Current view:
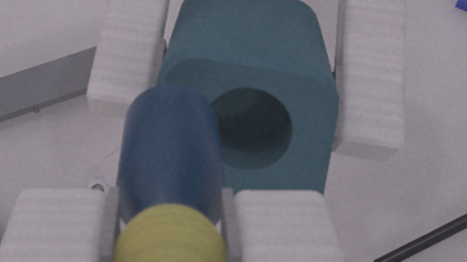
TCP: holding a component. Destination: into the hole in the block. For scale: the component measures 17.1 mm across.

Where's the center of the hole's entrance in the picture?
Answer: [247, 129]
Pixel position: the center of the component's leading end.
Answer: [170, 125]
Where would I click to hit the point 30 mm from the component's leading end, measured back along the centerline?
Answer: [170, 221]
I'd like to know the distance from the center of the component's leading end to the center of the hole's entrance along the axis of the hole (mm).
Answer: 12.0 mm
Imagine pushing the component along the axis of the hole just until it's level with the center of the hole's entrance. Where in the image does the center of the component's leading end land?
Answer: [177, 98]
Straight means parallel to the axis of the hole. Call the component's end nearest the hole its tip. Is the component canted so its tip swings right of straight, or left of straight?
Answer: Left
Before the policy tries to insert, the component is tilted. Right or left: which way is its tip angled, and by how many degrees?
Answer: Left, 6 degrees
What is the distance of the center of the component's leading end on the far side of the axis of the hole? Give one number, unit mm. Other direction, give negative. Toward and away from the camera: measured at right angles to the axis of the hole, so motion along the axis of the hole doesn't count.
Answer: -4.3
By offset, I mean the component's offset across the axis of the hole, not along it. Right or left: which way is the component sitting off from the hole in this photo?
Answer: left
